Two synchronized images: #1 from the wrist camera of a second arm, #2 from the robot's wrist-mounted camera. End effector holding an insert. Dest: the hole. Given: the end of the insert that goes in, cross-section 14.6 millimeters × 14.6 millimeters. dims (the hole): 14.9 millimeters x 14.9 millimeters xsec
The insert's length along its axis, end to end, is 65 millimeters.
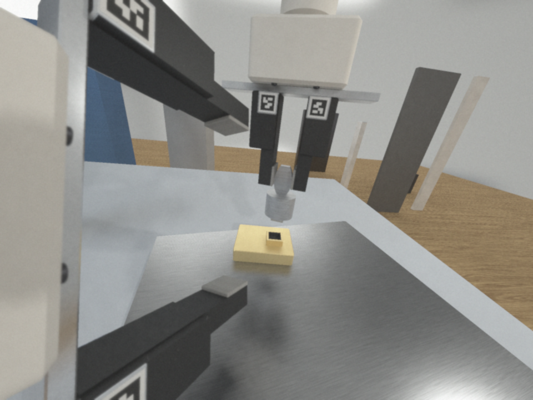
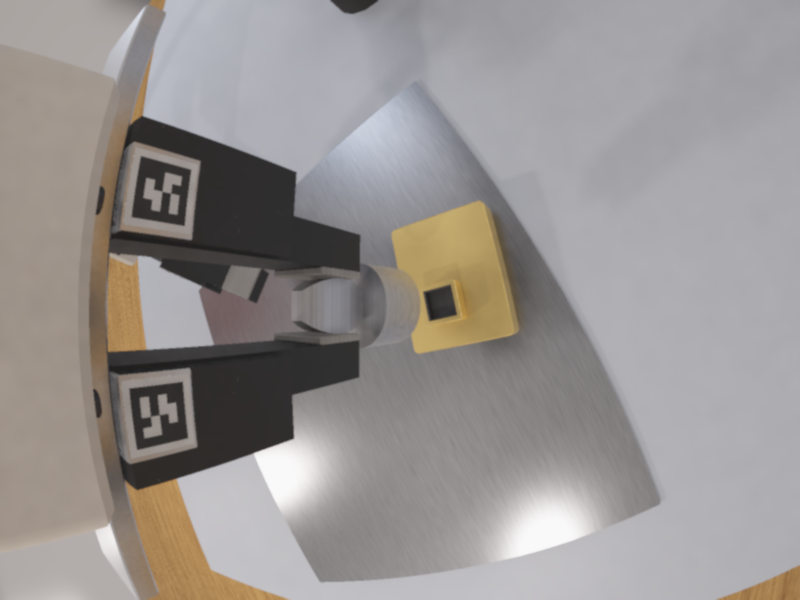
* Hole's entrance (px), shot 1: [274, 235]
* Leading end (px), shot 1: [277, 218]
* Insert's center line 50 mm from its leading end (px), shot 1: [283, 179]
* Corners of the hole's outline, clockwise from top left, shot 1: [268, 231], [280, 232], [280, 239], [269, 238]
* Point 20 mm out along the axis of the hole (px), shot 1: [276, 222]
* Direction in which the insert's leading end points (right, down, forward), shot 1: [-0.10, 0.89, 0.45]
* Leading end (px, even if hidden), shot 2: [401, 305]
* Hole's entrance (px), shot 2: [439, 303]
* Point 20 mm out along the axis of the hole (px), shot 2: [424, 302]
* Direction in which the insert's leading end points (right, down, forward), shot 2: [0.52, 0.02, 0.85]
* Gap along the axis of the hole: 30.0 mm
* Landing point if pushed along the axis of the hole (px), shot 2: [427, 305]
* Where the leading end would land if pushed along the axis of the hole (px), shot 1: [274, 239]
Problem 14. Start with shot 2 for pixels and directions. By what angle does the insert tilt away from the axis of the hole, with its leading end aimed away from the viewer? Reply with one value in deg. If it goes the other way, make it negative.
-2
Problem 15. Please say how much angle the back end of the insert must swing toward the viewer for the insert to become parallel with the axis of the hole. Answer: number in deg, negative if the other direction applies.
2
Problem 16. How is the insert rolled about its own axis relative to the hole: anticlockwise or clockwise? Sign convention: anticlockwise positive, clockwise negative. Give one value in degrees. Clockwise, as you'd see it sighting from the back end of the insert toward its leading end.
-13
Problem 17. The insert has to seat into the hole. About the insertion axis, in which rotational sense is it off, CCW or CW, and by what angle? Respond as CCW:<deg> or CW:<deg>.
CW:13
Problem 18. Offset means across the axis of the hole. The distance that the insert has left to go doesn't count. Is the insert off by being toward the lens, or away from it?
Away from the lens, 7.0 mm.
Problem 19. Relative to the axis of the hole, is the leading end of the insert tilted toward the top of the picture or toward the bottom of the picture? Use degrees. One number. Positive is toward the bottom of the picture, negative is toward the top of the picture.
0
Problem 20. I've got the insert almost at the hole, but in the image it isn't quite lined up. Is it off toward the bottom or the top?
bottom
